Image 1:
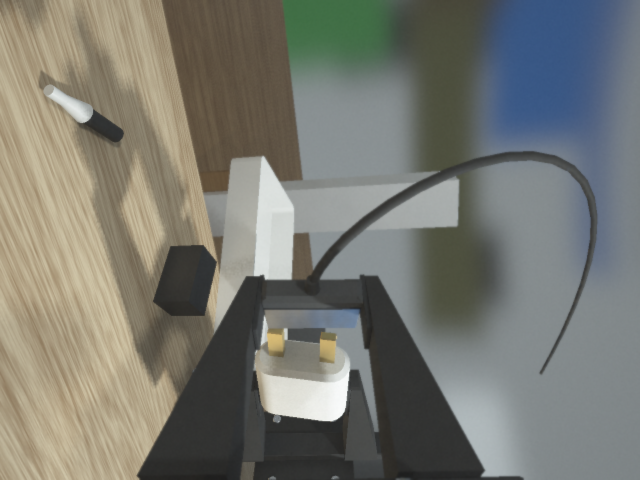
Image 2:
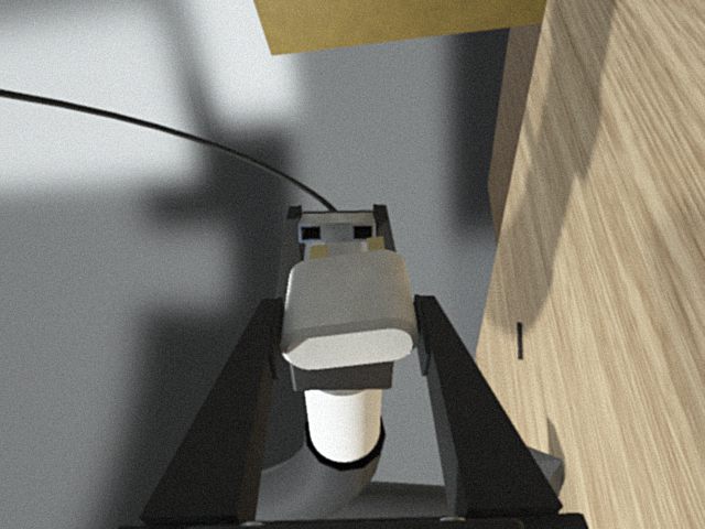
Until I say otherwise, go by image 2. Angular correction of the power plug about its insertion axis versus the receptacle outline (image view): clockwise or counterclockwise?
clockwise
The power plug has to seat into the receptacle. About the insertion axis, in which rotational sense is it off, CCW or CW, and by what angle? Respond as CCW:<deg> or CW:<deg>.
CCW:9
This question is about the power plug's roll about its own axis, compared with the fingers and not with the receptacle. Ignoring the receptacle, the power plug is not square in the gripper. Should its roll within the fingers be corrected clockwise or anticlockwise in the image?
Clockwise
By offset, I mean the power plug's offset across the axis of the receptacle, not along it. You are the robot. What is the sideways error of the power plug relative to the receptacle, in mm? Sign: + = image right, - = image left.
+4.4 mm
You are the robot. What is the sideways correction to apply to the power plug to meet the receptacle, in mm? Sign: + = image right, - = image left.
-4.4 mm
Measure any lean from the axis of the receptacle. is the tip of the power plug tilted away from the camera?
no
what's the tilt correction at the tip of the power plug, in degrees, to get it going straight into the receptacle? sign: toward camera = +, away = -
-20°
